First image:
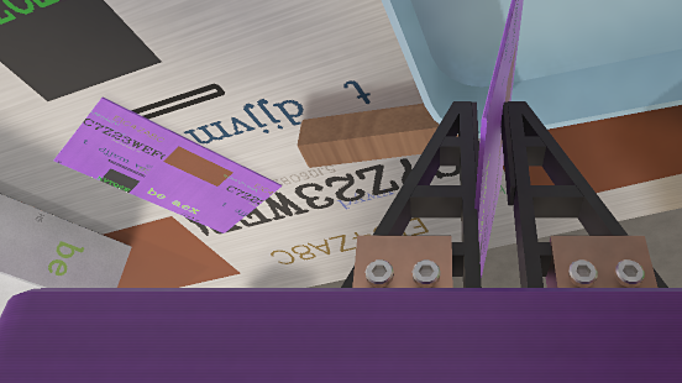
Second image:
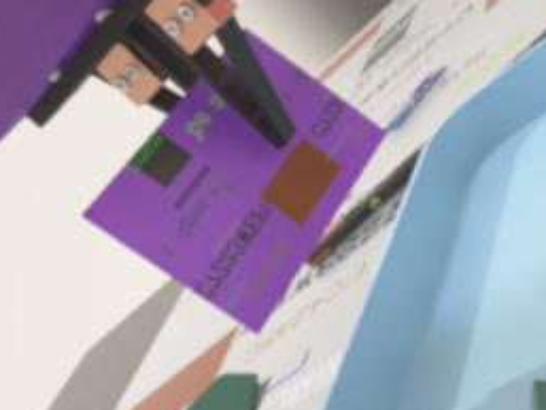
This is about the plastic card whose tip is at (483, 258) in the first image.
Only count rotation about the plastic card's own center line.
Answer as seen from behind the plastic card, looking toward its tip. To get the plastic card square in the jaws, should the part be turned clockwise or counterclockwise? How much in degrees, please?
Counterclockwise, 13 degrees
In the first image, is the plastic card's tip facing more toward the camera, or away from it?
Away
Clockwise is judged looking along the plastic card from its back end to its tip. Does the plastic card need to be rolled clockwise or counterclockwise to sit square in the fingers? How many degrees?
Counterclockwise, 13 degrees
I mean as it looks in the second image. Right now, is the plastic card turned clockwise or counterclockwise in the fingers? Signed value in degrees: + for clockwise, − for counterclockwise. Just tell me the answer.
-13
